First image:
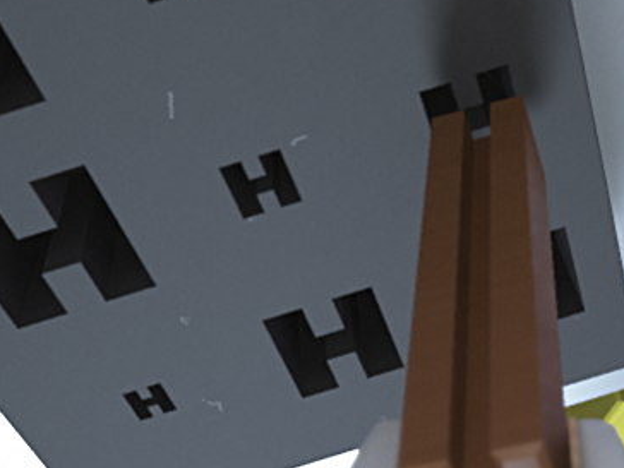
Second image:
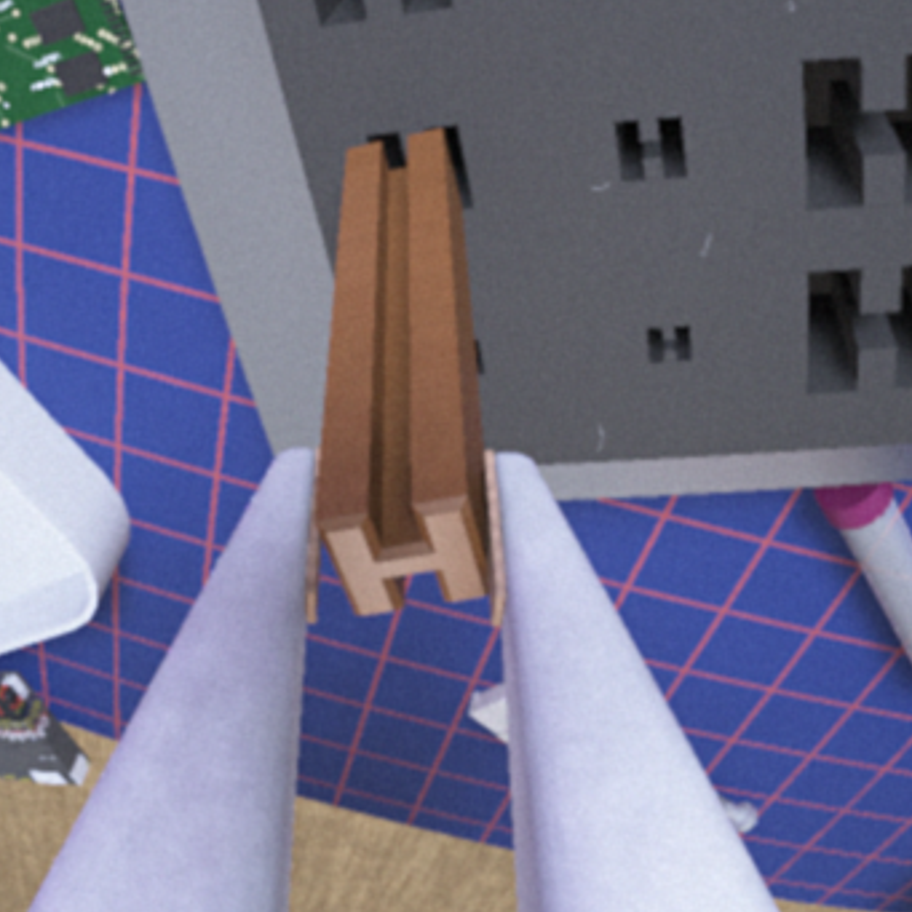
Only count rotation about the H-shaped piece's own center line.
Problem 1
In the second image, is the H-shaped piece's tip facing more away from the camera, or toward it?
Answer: away
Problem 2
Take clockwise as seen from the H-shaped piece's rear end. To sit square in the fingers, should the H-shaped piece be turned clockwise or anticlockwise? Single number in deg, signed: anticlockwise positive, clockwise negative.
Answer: -16
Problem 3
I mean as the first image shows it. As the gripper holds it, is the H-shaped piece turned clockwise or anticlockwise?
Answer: anticlockwise
